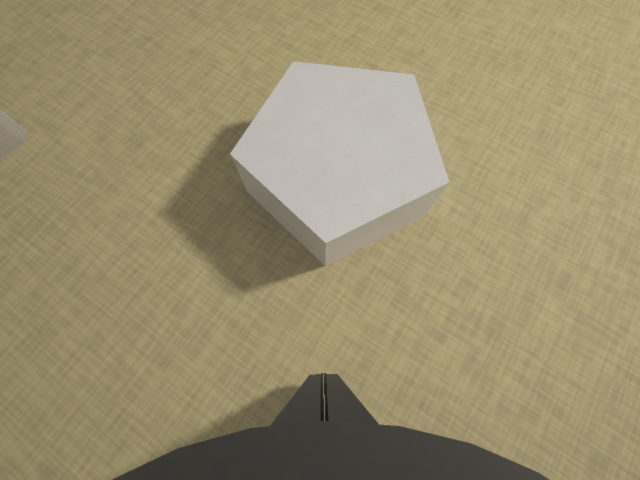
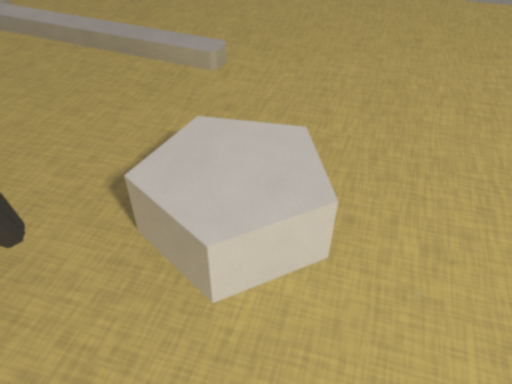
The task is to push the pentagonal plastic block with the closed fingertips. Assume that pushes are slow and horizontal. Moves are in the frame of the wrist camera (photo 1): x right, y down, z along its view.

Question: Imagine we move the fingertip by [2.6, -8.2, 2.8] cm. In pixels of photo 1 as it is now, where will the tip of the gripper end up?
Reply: [380, 172]

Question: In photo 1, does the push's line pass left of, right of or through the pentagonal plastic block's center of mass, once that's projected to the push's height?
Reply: Right of it

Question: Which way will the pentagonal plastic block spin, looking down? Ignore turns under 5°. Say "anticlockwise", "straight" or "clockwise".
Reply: anticlockwise
